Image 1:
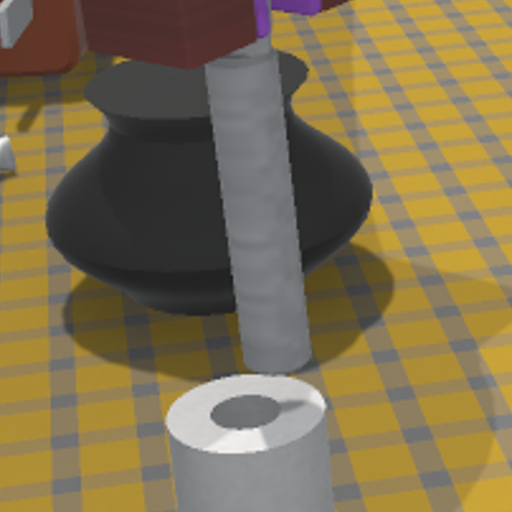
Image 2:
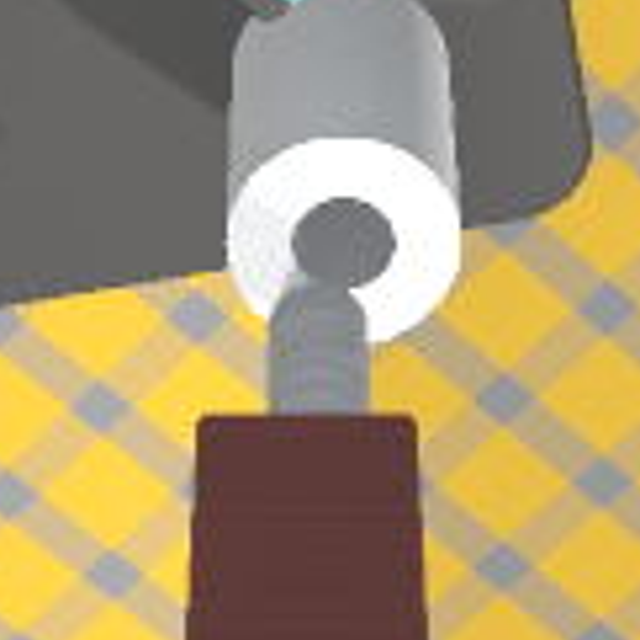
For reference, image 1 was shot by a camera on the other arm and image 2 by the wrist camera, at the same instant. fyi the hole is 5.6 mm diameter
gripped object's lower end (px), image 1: [278, 362]
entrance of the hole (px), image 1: [245, 412]
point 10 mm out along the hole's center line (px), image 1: [233, 297]
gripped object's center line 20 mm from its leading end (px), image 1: [249, 127]
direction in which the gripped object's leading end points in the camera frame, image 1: [0.09, 0.90, 0.43]
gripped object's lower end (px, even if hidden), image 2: [318, 323]
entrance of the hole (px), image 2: [343, 243]
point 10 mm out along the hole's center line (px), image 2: [345, 339]
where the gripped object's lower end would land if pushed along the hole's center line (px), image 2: [317, 290]
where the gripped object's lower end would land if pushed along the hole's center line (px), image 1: [282, 400]
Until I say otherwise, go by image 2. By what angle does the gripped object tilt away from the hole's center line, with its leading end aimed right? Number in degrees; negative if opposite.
0
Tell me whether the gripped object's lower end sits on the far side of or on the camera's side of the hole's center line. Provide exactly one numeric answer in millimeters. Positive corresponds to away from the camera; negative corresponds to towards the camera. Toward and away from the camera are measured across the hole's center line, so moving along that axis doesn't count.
2.9
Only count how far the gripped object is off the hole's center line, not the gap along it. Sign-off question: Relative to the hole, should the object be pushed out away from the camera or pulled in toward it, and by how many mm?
In toward the camera, 2.9 mm
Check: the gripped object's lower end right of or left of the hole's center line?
left
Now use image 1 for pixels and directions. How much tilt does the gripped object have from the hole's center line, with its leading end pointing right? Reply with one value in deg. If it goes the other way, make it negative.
1
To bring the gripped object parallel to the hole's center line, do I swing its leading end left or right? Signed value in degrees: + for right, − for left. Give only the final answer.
-1
